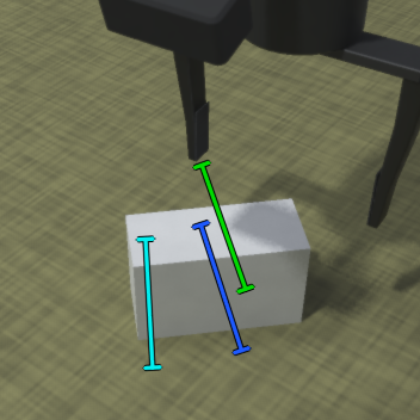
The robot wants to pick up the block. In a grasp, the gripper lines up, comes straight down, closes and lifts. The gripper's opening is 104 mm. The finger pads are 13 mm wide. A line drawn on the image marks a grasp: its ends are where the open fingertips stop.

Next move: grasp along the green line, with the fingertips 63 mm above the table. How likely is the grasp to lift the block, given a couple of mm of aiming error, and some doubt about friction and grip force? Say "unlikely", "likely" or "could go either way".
unlikely
